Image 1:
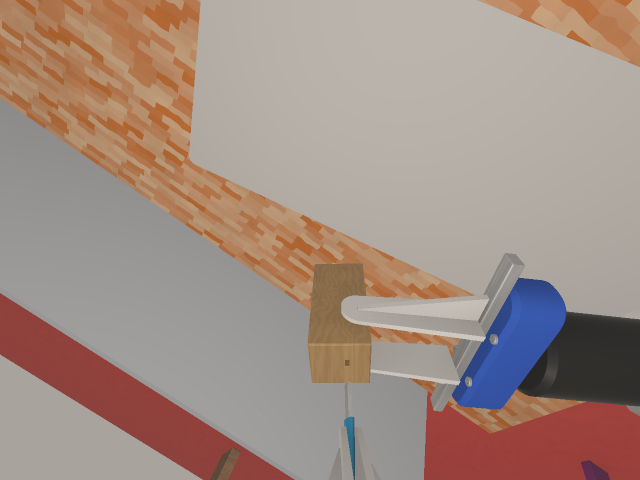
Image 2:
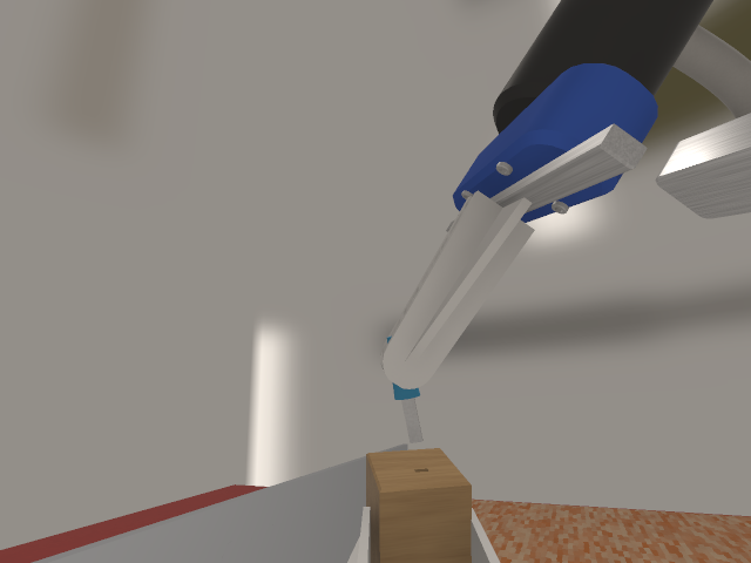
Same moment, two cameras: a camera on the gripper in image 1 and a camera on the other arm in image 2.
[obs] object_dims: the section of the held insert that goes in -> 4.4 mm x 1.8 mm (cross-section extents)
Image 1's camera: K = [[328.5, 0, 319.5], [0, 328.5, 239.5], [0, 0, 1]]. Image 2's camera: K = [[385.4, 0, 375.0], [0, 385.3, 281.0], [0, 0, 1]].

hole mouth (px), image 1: (347, 363)
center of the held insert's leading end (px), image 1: (347, 383)
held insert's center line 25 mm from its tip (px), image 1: (350, 446)
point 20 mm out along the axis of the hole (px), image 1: (348, 403)
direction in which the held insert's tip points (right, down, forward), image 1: [0.03, -0.70, 0.72]
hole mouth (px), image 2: (421, 470)
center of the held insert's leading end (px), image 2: (416, 441)
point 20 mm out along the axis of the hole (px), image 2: (420, 410)
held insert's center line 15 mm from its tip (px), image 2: (407, 398)
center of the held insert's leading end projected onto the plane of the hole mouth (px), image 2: (416, 470)
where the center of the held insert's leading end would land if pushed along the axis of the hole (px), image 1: (347, 365)
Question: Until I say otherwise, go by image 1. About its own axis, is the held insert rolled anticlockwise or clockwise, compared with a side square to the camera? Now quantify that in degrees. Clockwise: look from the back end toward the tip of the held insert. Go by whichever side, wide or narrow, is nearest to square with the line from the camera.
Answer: Hard to tell from this view: probably between 28 degrees clockwise and 12 degrees anticlockwise. I'd look again from closer, or from another side.
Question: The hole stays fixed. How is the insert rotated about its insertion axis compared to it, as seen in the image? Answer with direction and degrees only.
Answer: clockwise 16 degrees
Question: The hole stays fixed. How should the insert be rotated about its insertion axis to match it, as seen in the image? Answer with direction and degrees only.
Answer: counterclockwise 16 degrees
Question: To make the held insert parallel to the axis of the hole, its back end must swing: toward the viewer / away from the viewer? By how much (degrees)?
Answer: toward, 11 degrees
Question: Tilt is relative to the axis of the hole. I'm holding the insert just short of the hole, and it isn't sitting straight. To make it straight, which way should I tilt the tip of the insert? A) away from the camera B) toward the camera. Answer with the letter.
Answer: A
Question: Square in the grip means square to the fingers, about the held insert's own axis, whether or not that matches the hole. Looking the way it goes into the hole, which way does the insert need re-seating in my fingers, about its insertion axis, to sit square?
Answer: Counterclockwise
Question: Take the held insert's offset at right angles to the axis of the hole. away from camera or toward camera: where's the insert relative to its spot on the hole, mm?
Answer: away from camera, 2 mm
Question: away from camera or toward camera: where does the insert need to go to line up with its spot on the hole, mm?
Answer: toward camera, 2 mm
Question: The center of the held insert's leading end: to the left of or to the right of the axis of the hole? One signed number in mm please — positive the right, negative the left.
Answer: 0
